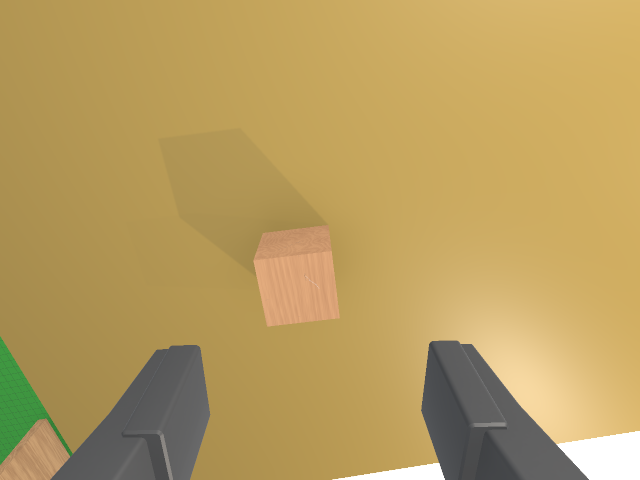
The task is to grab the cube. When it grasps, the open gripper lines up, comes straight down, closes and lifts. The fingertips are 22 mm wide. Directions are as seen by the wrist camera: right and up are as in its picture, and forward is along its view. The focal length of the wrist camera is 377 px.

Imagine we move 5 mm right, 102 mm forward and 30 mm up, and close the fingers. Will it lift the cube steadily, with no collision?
No.

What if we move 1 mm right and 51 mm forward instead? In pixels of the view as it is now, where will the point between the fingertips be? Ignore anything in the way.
(318, 333)

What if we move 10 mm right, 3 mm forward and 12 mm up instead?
(348, 334)

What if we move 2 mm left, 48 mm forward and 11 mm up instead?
(311, 307)

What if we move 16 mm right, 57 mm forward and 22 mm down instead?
(354, 382)

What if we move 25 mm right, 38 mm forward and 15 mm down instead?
(383, 381)

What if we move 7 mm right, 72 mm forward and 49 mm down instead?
(332, 427)

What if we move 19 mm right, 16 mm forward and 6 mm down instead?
(376, 381)
